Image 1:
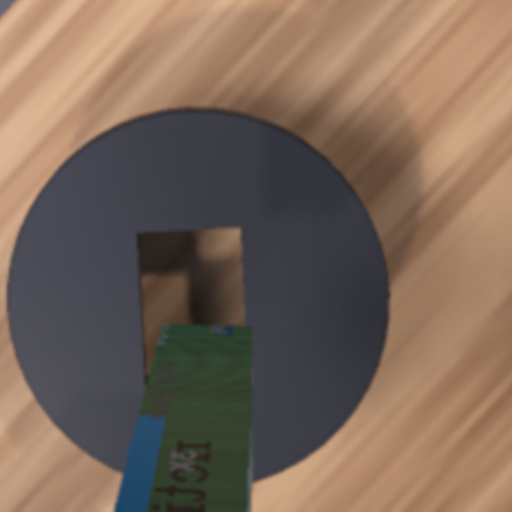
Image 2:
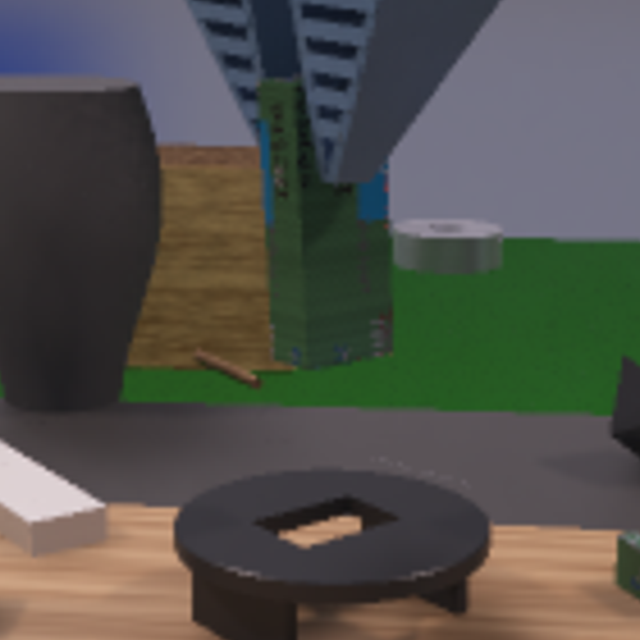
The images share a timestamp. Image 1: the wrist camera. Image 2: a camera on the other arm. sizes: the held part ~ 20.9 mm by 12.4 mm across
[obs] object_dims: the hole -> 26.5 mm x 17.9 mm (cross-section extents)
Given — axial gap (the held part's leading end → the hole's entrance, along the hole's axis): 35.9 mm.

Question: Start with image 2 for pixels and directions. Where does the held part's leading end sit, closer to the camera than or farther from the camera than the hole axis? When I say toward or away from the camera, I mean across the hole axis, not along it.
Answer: closer
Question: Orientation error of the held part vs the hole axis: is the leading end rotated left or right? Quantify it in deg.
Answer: 3° right
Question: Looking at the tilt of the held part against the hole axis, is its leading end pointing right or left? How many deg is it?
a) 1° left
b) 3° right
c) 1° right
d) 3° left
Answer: b
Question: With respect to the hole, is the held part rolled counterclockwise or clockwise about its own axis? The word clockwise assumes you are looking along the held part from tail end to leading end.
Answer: clockwise
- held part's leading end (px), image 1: (207, 398)
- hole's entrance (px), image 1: (192, 306)
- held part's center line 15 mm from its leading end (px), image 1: (200, 453)
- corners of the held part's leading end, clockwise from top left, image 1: (162, 322), (252, 325), (252, 474), (162, 471)
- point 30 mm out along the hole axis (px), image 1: (187, 375)
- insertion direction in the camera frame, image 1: [0.03, -0.02, 1.00]
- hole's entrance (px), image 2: (326, 520)
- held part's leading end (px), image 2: (333, 357)
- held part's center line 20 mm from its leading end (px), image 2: (329, 257)
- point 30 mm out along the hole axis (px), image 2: (328, 381)
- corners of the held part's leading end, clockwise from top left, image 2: (272, 360), (357, 343), (393, 353), (308, 372)
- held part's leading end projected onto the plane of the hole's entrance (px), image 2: (331, 525)
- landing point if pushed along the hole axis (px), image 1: (209, 311)
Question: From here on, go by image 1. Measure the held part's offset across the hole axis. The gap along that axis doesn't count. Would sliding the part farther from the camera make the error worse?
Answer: Yes
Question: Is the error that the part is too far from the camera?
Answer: Yes
